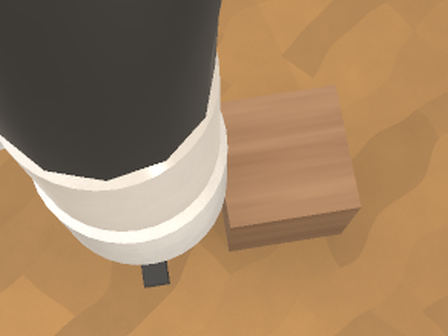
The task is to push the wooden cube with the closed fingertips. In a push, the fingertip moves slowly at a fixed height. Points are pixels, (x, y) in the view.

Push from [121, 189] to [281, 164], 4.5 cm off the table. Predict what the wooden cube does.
It slides along with almost no turn.
